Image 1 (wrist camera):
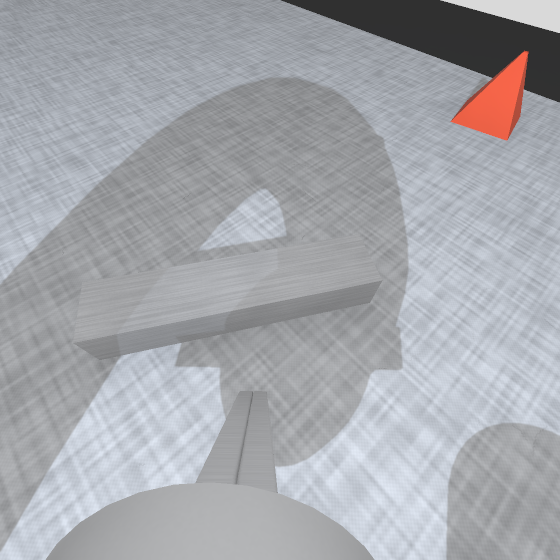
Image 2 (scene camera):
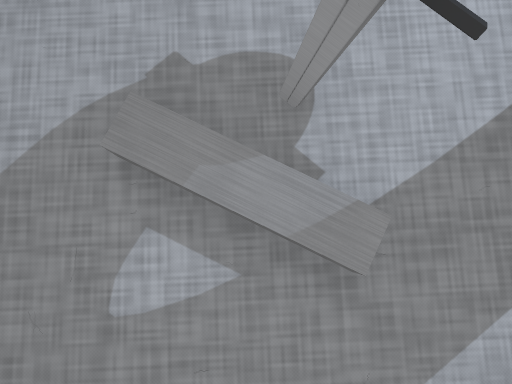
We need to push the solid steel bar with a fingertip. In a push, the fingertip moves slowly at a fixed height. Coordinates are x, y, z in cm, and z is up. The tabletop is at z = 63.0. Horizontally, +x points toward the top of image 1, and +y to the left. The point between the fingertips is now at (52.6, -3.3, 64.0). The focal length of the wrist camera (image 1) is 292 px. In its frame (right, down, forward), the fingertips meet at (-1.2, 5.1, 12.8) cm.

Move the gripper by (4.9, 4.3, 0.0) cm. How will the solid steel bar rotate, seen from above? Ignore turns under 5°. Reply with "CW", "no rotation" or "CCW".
CW
